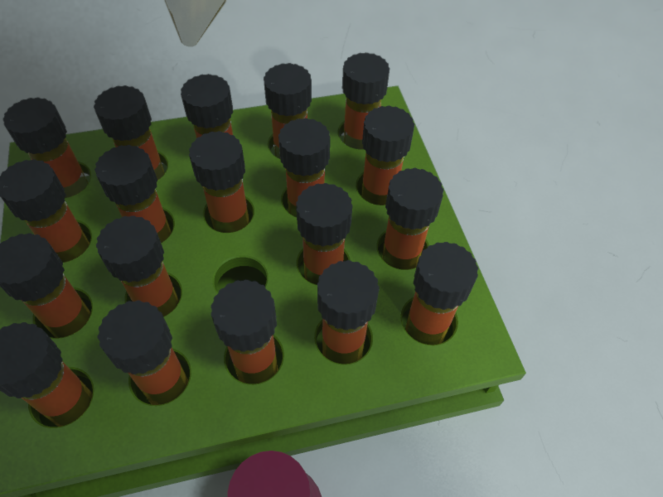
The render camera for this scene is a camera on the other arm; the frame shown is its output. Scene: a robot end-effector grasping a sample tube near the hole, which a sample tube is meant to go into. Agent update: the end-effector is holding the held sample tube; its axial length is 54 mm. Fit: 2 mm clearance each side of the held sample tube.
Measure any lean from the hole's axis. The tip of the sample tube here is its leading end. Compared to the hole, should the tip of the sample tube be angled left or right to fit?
Right.
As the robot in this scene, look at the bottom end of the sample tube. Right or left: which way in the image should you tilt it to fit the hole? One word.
right
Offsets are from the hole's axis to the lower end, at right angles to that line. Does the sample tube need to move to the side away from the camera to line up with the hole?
No
